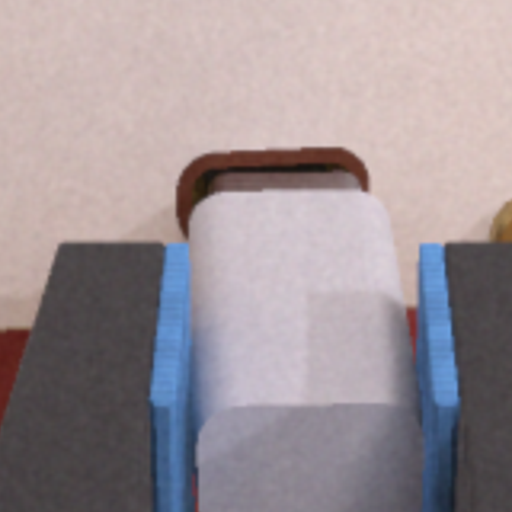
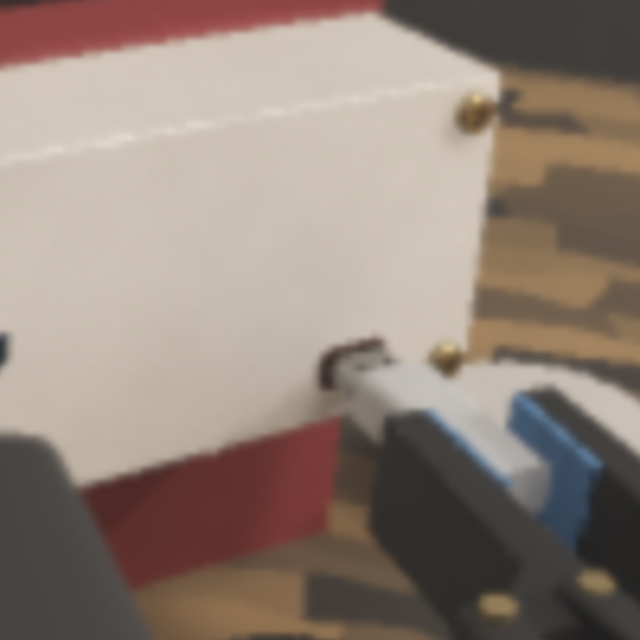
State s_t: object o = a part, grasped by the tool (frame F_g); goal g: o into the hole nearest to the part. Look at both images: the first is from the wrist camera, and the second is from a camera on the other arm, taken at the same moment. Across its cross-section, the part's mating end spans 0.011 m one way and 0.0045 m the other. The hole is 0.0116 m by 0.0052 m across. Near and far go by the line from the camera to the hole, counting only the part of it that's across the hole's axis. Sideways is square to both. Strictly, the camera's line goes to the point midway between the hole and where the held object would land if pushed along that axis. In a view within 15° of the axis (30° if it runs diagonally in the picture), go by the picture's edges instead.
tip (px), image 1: (284,201)
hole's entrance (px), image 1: (273,199)
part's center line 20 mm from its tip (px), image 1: (295,319)
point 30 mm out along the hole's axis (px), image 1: (331,362)
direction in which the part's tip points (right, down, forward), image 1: [-0.04, -0.46, 0.89]
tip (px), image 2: (357,364)
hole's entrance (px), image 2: (351,363)
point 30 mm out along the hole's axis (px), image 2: (475,445)
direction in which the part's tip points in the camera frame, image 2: [-0.46, -0.51, 0.73]
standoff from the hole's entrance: 0.7 mm
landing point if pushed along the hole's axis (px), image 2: (355,362)
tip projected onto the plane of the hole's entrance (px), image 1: (283,197)
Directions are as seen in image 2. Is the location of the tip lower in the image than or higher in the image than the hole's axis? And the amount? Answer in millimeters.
0.5 mm higher
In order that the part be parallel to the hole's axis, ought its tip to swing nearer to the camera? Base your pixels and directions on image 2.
yes
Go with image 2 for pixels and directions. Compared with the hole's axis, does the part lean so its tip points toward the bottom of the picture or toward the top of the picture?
up
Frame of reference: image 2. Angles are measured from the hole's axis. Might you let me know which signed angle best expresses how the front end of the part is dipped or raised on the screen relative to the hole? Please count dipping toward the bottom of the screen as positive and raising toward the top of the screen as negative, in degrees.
-5°
